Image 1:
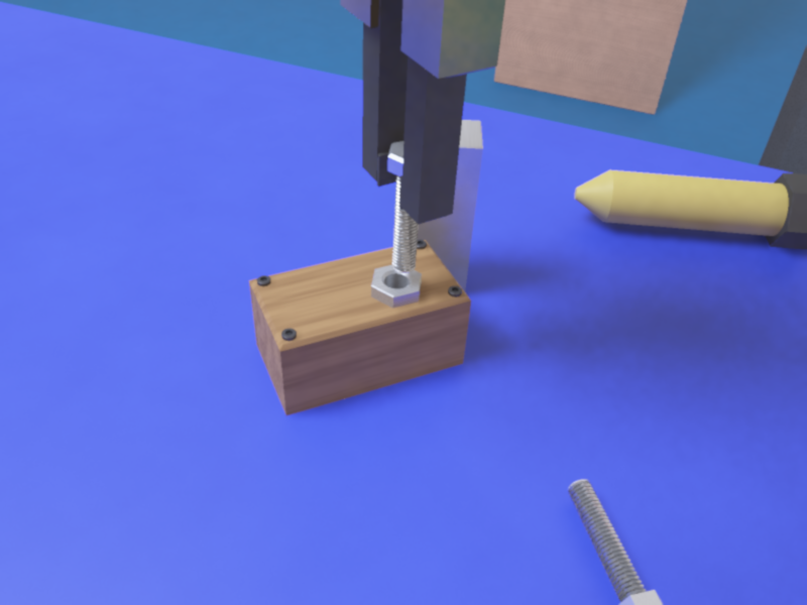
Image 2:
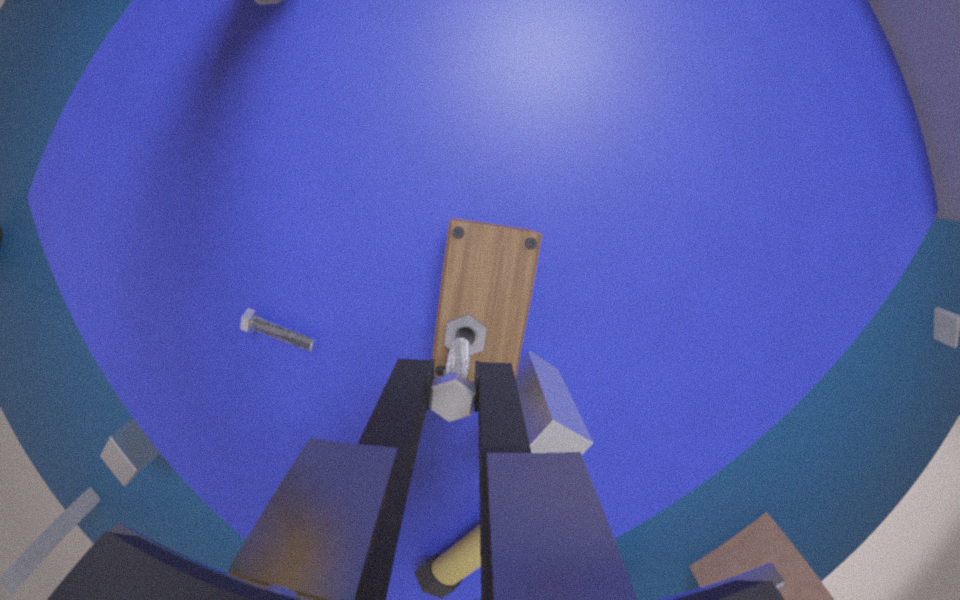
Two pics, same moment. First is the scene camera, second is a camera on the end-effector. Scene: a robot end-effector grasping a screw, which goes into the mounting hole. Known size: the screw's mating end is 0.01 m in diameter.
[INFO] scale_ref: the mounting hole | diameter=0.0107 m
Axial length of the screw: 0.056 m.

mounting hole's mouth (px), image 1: (396, 279)
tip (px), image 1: (403, 266)
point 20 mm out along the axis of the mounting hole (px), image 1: (398, 241)
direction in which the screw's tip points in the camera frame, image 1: [-0.05, 0.74, 0.68]
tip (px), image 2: (460, 346)
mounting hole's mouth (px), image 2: (465, 337)
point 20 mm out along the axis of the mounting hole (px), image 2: (464, 352)
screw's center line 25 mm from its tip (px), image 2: (457, 367)
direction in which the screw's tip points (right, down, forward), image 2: [0.01, -0.23, 0.97]
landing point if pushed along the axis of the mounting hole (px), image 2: (461, 341)
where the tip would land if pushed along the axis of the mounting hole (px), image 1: (403, 280)

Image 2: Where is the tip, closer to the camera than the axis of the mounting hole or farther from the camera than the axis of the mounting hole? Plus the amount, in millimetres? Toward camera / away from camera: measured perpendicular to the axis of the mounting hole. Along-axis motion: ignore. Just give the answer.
2.2 mm farther

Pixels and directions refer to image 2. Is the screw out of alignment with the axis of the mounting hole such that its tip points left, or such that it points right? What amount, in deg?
1° right

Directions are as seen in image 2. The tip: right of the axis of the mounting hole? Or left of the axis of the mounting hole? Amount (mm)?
1.7 mm left

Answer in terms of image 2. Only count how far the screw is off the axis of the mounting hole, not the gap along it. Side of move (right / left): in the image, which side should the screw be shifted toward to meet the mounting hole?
Right
